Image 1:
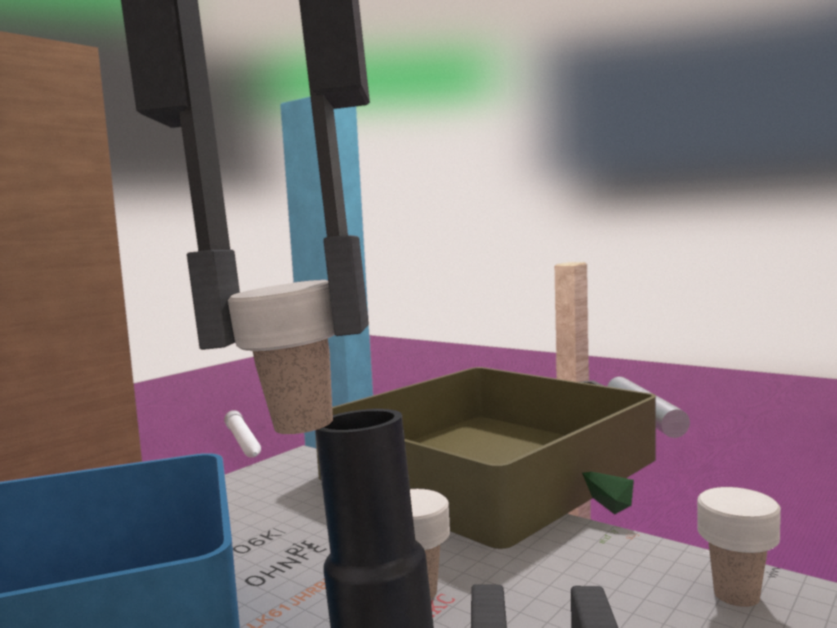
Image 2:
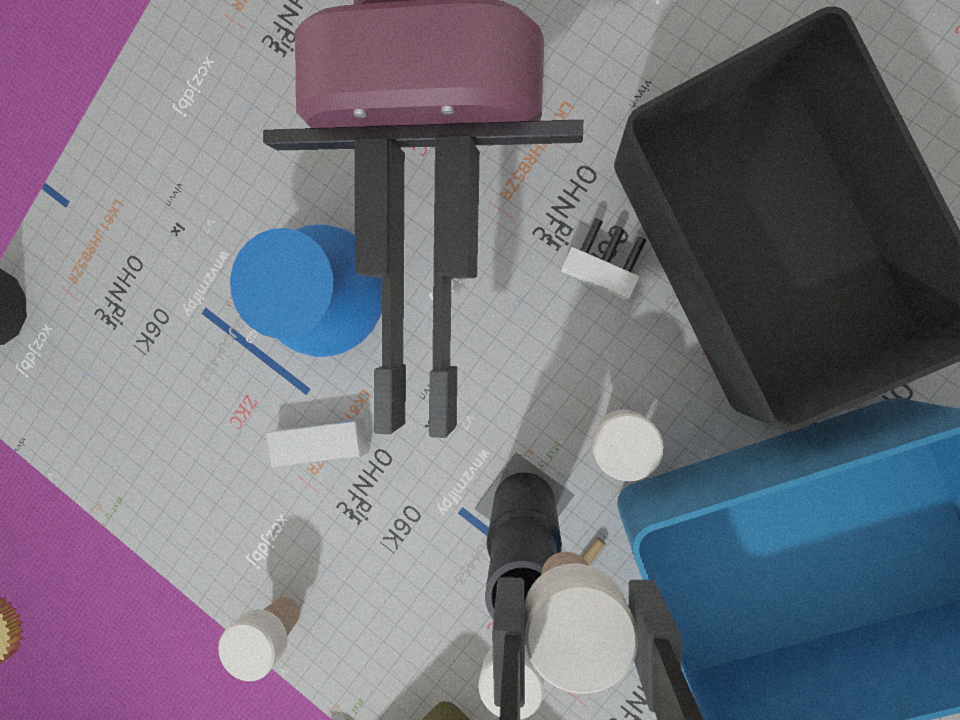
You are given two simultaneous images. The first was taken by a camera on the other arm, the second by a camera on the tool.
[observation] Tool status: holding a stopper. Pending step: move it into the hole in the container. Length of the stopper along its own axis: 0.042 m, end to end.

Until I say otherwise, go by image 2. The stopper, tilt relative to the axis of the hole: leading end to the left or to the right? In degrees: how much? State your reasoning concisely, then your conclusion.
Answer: Leading end at (566, 576)
30 mm back along its center line: (576, 618)
If it were straight, that would be at (573, 624)
The difference has a component of 3.0 px to the right
At about 3.38 px/mm, that's 3.0 / 3.38 = 0.9 mm
Its back end leans asin(0.9 / 30) = 2° that way, so its leading end points to the left
So: left, 2 degrees
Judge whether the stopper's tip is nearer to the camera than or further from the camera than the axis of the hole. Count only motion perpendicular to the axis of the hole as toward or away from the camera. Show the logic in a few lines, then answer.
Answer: Image 2: leading end at (566, 576), hole at (523, 598)
Image 1: leading end at (303, 424), hole at (358, 419)
Let g be the gap along the axis, d the offset away from image 2's camera, and s the offset to the right in image 2
s ≈ 15.9 mm
In image 2 it looks -7.6 mm out along the axis: 0.47 g + 0.88 d - 0.07 s = -7.6
In image 1 it looks 0.9 mm out along the axis: 0.97 g + 0.23 d + 0.02 s = 0.9
Solving: g = 2.7 mm, d = -8.8 mm
So: nearer
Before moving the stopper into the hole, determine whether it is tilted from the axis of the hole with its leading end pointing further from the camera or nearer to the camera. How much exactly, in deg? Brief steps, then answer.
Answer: If it were straight, the stopper would be seen about 27° from end-on
It's seen about 23° from end-on
Its back end leans 27 - 23 = 4° nearer to the camera, so its leading end points further from the camera
So: further, 4 degrees
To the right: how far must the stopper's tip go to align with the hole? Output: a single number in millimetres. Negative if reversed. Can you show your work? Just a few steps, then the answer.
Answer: Leading end at (566, 576), hole at (523, 598)
Gap along the axis ≈ 2.7 mm
Pushed straight in, it lands at (566, 573)
Its miss has a component of 44.3 px to the right
Scale that way ≈ 2.79 px/mm
Offset = 44.3 / 2.79 = 15.9 mm
So: -15.9
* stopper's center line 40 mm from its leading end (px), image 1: (282, 295)
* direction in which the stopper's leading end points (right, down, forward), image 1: [0.13, 0.98, 0.15]
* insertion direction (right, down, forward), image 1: [0.11, 0.99, 0.09]
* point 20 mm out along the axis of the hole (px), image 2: (522, 630)
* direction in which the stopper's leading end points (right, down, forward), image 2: [0.06, -0.02, 1.00]
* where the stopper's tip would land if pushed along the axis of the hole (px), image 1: (304, 432)
